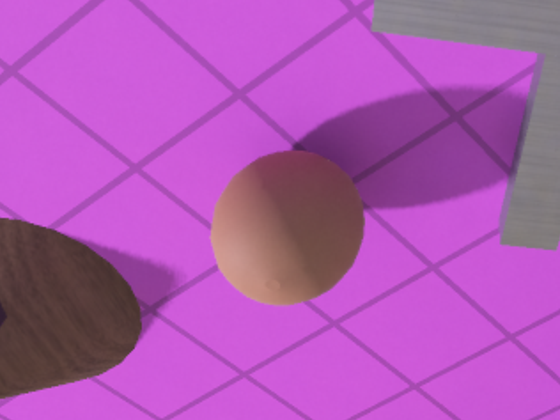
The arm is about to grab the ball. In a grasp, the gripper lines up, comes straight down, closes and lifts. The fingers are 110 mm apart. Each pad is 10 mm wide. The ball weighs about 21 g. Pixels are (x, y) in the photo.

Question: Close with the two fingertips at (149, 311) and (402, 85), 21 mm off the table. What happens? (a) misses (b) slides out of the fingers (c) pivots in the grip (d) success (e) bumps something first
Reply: d
